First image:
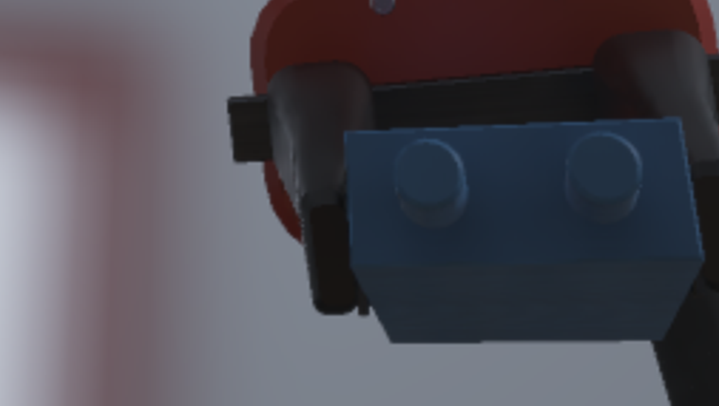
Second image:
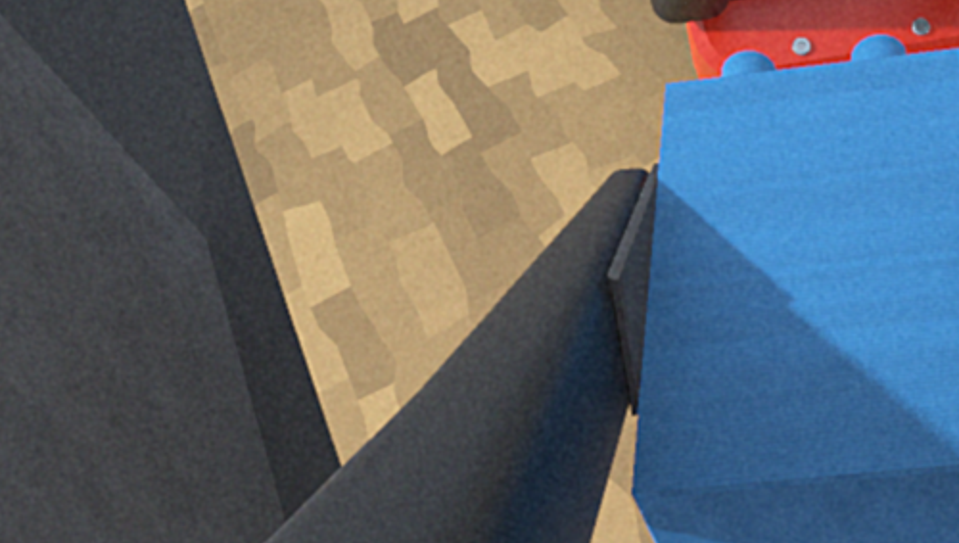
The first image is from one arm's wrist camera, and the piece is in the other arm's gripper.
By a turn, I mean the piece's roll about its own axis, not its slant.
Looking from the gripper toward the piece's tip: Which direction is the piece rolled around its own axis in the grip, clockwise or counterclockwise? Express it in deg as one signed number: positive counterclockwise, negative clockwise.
2

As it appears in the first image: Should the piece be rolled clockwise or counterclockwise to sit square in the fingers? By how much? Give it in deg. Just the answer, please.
2° counterclockwise

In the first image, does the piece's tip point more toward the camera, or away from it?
Toward
